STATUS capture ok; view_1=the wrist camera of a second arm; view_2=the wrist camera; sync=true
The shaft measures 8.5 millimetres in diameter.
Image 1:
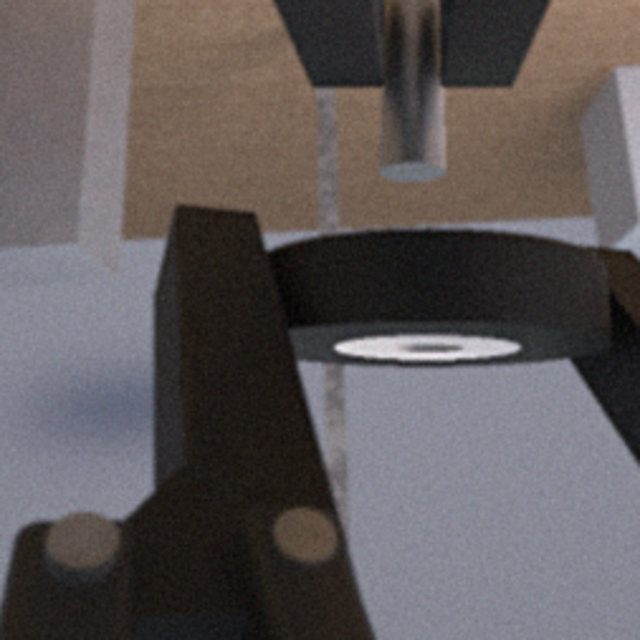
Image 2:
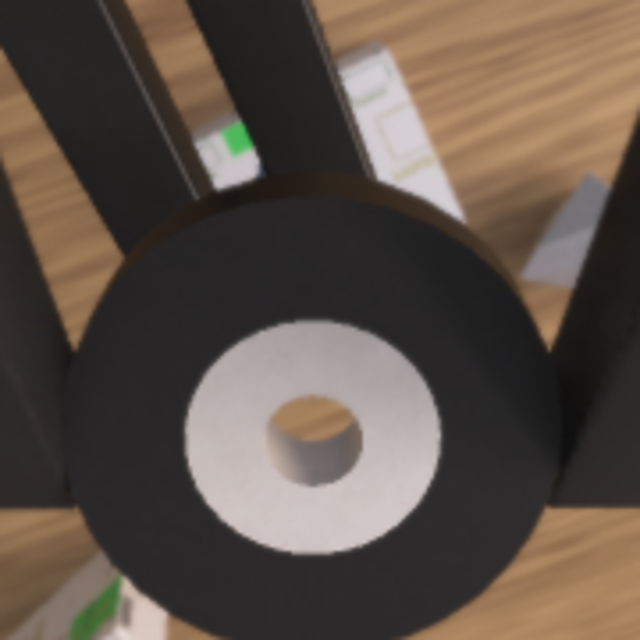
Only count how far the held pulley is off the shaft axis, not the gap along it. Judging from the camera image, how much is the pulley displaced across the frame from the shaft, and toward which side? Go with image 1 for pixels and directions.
1.8 mm toward the right
